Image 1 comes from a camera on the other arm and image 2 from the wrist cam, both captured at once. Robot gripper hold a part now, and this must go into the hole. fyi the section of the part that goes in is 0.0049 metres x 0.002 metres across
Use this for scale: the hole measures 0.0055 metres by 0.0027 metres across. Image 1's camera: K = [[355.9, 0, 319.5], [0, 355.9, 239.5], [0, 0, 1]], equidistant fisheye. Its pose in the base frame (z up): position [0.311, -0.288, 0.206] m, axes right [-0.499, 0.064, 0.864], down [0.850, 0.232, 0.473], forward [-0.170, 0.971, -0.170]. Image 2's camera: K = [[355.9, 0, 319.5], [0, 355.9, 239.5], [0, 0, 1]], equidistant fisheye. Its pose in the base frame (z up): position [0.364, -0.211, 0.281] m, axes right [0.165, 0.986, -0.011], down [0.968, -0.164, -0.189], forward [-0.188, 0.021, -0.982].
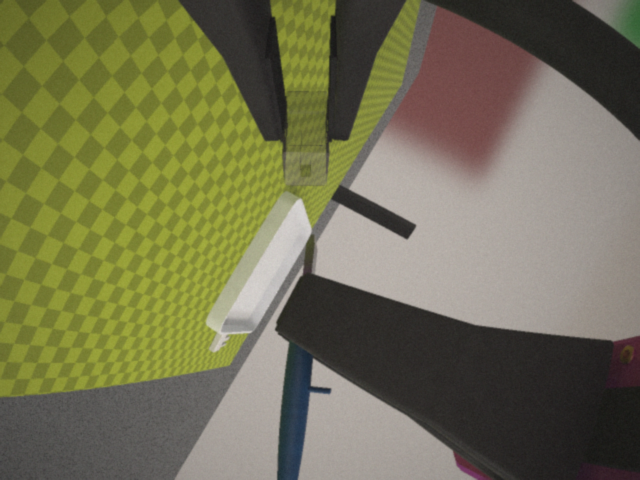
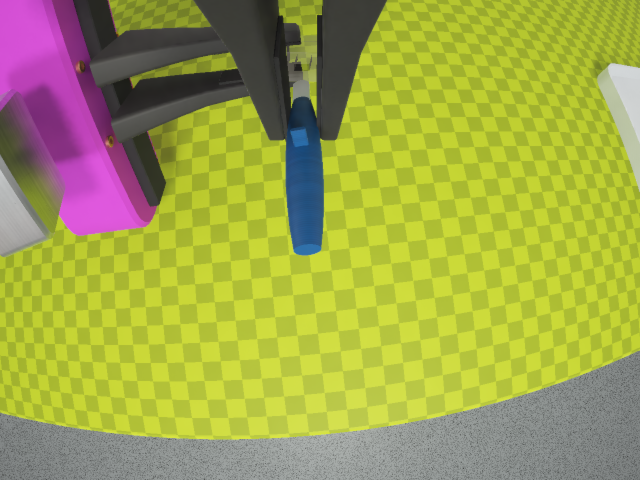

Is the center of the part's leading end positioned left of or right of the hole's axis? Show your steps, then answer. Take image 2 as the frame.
Leading end at [301, 81], hole at [301, 67]
Gap along the axis ≈ 17.6 mm
Pushed straight in, it lands at [306, 62]
Its miss has a component of 3.1 px right
Scale that way ≈ 2.84 px/mm
Offset = 3.1 / 2.84 = 1.1 mm
So: Right
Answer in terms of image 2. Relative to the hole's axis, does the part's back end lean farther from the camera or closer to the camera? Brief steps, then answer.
Leading end at [301, 81]
50 mm back along its center line: [305, 200]
If it were straight, that would be at [276, 182]
The difference has a component of 12.6 px farther from the camera
At about 3.72 px/mm, that's 12.6 / 3.72 = 3.4 mm
Its back end leans asin(3.4 / 50) = 4° that way, so its leading end points closer to the camera
So: Farther
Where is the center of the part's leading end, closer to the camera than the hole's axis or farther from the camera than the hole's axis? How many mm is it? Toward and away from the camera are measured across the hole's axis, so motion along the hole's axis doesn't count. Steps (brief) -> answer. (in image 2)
Image 2: leading end at [301, 81], hole at [301, 67]
Image 1: leading end at [313, 235], hole at [305, 170]
Let g be the gap along the axis, d the offset away from image 2's camera, and s the offset to the right in image 2
s ≈ 1.1 mm
In image 2 it looks 4.3 mm out along the axis: 0.37 g + 0.93 d - 0.01 s = 4.3
In image 1 it looks 15.3 mm out along the axis: 0.81 g - 0.15 d + 0.56 s = 15.3
Solving: g = 17.7 mm, d = -2.4 mm
So: Closer, 2.4 mm
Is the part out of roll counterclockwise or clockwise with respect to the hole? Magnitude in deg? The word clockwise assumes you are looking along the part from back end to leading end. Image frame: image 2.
Counterclockwise, 9°
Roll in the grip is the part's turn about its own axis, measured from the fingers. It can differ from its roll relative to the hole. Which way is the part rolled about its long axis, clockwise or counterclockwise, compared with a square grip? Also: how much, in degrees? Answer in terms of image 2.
Counterclockwise, 9°
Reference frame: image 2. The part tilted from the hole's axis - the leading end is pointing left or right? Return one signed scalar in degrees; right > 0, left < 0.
-8
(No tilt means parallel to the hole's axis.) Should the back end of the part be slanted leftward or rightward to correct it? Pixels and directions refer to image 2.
It should be slanted leftward.
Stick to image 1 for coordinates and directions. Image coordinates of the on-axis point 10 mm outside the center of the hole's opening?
[304, 204]
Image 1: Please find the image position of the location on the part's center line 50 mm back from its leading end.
[290, 450]
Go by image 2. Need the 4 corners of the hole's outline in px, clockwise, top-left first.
[293, 64], [309, 64], [309, 71], [293, 70]
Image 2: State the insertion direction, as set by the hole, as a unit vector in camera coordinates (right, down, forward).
[0.06, -0.75, 0.66]
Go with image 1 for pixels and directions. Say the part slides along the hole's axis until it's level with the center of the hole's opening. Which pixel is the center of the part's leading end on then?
[313, 174]
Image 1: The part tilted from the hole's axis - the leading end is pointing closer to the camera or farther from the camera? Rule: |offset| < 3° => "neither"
Closer
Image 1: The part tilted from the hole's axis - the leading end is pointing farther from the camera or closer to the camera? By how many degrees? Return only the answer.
Closer, 6°
